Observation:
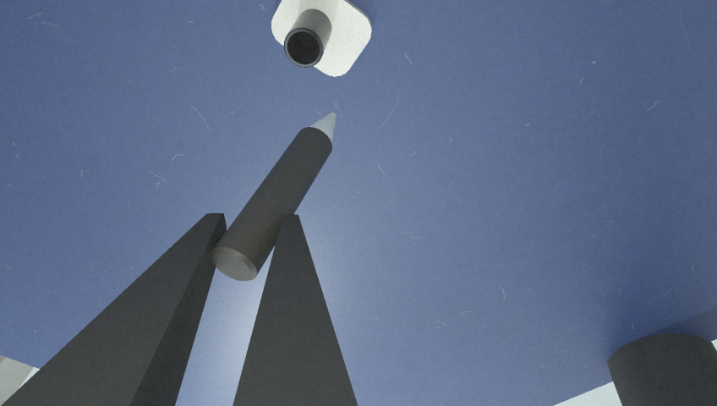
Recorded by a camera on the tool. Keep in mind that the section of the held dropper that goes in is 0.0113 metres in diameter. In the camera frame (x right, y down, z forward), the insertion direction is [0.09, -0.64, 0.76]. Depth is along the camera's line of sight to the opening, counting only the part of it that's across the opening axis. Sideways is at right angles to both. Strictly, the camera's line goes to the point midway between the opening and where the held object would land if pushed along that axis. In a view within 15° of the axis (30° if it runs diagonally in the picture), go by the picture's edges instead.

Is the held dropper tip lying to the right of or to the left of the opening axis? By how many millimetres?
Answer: Right, 18.4 mm
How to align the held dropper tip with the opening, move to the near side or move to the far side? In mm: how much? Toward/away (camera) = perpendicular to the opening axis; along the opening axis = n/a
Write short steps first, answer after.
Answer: Tip at (333, 115), opening at (303, 48)
Gap along the axis ≈ 11.1 mm
Pushed straight in, it lands at (337, 101)
Its miss has a component of 35.6 px to the far side
Scale that way ≈ 2.49 px/mm
Offset = 35.6 / 2.49 = 14.3 mm
=> Near side, 14.3 mm
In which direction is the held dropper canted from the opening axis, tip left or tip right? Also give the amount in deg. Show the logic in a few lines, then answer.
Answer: Tip at (333, 115)
50 mm back along its center line: (273, 205)
If it were straight, that would be at (309, 201)
The difference has a component of 31.9 px left
At about 3.53 px/mm, that's 31.9 / 3.53 = 9.0 mm
Its rear end leans asin(9.0 / 50) = 10° that way, so its tip points right
=> Right, 10 degrees
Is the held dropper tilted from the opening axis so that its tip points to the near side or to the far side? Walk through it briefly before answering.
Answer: If it were straight, the held dropper would be seen about 29° from end-on
It's seen about 38° from end-on
Its rear end leans 38 - 29 = 9° to the far side, so its tip points to the near side
=> Near side
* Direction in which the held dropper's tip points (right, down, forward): [0.31, -0.66, 0.68]
